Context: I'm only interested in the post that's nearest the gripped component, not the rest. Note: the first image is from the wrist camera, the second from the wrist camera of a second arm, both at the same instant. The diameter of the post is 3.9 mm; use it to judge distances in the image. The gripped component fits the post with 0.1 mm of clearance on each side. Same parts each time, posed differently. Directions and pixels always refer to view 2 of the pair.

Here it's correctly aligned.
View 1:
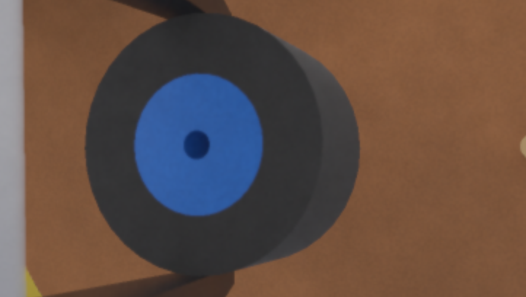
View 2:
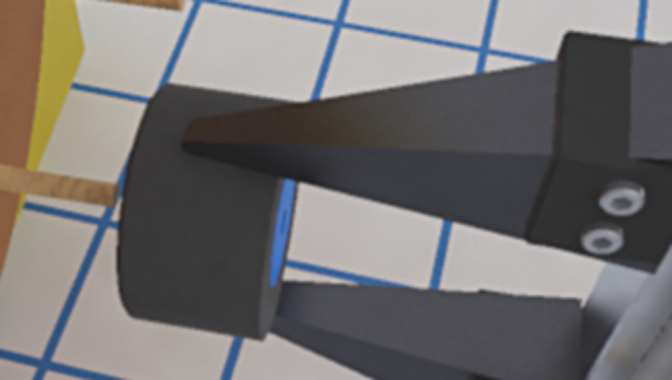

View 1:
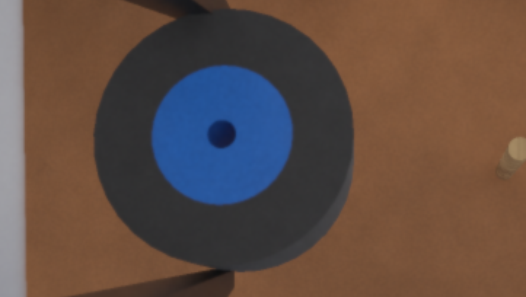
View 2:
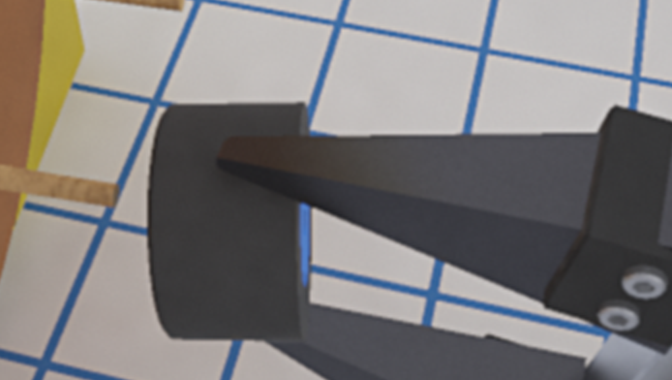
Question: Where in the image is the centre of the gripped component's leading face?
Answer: (170, 222)

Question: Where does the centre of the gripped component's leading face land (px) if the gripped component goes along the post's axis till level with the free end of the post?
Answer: (116, 213)
